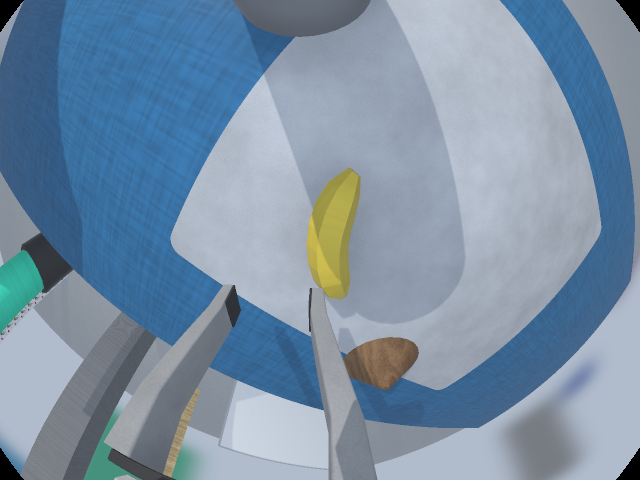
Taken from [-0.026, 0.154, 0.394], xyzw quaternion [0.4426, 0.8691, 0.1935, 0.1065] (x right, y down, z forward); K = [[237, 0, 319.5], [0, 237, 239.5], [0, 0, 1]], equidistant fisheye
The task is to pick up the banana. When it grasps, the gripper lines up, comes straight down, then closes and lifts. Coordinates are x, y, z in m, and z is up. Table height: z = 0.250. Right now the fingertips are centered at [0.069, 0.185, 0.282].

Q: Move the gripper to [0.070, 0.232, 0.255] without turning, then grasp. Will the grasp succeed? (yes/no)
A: no

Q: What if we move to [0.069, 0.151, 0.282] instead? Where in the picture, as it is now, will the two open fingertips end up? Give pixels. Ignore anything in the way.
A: [193, 270] and [262, 273]

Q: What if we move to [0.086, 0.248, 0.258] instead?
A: [307, 328] and [363, 328]
